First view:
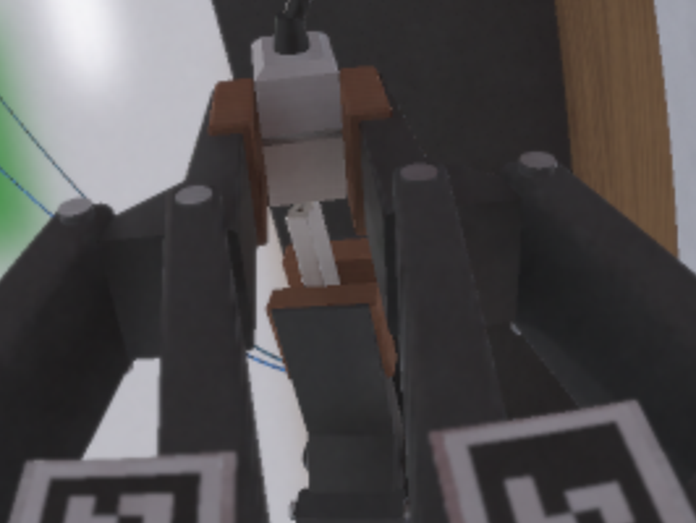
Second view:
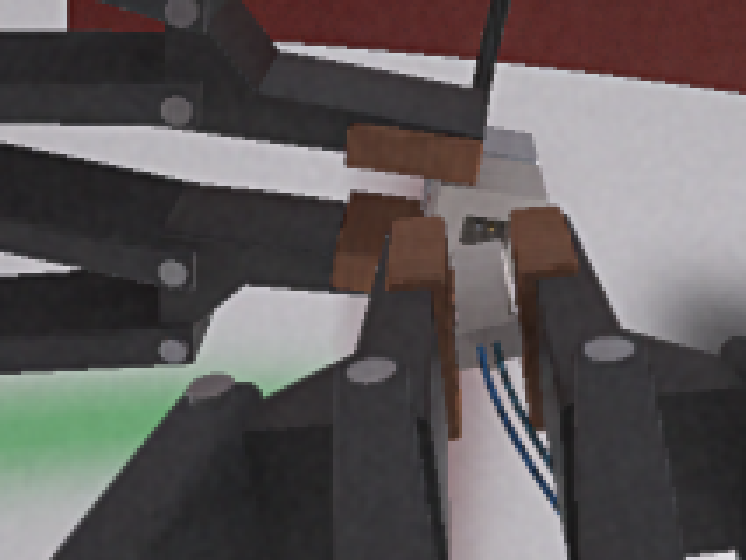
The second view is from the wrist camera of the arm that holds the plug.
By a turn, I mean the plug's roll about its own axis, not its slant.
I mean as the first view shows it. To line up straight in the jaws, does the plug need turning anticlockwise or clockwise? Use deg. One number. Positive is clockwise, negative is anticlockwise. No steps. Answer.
-8.9
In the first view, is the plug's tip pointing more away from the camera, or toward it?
Toward
